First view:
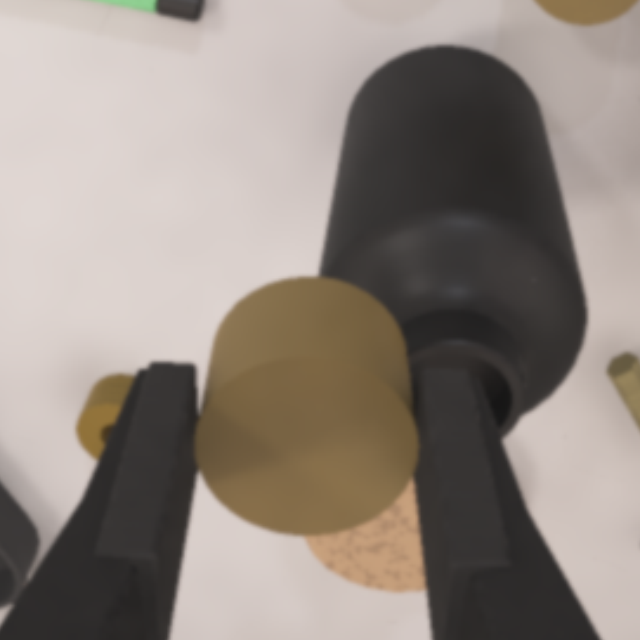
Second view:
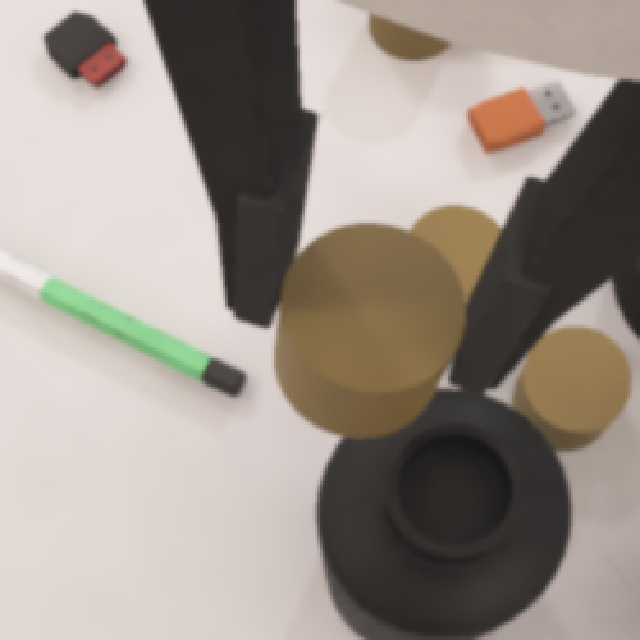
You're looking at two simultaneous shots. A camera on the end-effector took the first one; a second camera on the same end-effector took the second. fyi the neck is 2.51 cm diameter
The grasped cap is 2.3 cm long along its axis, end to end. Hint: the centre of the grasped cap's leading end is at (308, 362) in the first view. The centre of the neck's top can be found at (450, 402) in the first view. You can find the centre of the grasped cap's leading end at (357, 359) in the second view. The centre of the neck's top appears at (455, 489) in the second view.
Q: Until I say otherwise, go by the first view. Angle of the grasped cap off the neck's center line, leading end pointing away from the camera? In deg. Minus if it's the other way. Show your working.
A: Leading end at (308, 362)
20 mm back along its center line: (306, 440)
If it were straight, that would be at (292, 452)
The difference has a component of 11.7 px nearer to the camera
At about 5.54 px/mm, that's 11.7 / 5.54 = 2.1 mm
Its back end leans asin(2.1 / 20) = 6° that way, so its leading end points further from the camera
Answer: 6
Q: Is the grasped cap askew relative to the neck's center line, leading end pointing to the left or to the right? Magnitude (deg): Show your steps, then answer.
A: Leading end at (308, 362)
20 mm back along its center line: (306, 440)
If it were straight, that would be at (292, 452)
The difference has a component of 13.4 px to the right
At about 7.52 px/mm, that's 13.4 / 7.52 = 1.8 mm
Its back end leans asin(1.8 / 20) = 5° that way, so its leading end points to the left
Answer: 5° left
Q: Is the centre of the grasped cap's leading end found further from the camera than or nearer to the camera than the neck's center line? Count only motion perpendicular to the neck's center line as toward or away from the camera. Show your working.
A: The first view: leading end at (308, 362), neck at (450, 402)
The second view: leading end at (357, 359), neck at (455, 489)
Let g be the gap along the axis, d the offset away from the first view's camera, and s the offset to the right in the first view
s ≈ -22.7 mm
In the first view it looks -6.2 mm out along the axis: 0.63 g + 0.77 d + 0.08 s = -6.2
In the second view it looks 13.4 mm out along the axis: 0.21 g - 0.96 d + 0.16 s = 13.4
Solving: g = 11.6 mm, d = -15.2 mm
Answer: nearer
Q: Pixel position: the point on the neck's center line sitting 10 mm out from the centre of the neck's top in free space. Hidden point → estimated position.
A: (451, 442)
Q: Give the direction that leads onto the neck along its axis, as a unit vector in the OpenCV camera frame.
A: [0.11, -0.45, 0.89]
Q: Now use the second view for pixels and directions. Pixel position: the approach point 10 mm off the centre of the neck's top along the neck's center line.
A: (460, 477)
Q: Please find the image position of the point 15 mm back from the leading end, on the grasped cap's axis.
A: (368, 324)
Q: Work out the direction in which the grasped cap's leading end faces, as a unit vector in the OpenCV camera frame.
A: [-0.06, 0.48, 0.87]
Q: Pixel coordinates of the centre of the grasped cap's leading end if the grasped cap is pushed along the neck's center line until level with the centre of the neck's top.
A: (356, 378)
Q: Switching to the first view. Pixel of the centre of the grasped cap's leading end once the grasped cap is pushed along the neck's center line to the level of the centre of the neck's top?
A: (316, 318)
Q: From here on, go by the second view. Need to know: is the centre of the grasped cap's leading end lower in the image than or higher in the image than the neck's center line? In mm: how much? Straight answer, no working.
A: 21.2 mm higher
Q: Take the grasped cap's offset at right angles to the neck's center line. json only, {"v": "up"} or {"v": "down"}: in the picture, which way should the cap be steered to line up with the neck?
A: {"v": "down"}
